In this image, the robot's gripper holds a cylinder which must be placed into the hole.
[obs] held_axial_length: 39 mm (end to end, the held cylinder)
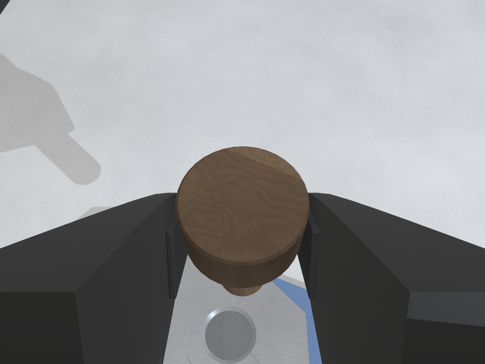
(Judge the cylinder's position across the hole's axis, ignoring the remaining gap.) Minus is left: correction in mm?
-4.0 mm
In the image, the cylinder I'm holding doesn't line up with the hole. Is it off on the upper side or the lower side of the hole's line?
upper
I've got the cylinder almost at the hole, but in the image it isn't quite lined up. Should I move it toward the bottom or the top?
bottom
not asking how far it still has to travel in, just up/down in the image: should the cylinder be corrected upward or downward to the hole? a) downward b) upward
a
